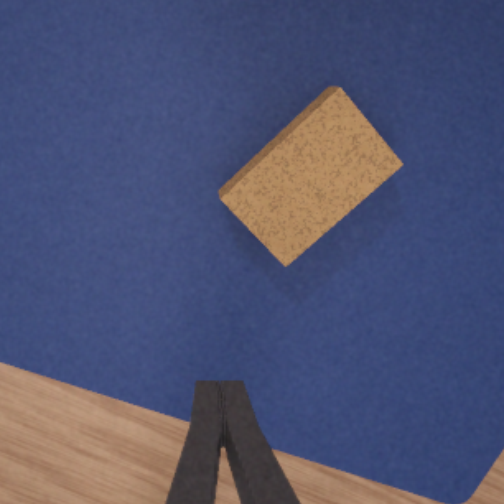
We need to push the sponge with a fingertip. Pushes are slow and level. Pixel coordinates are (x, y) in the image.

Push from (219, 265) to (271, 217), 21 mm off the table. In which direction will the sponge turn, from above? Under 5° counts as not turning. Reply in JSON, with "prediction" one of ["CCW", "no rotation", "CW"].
{"prediction": "no rotation"}
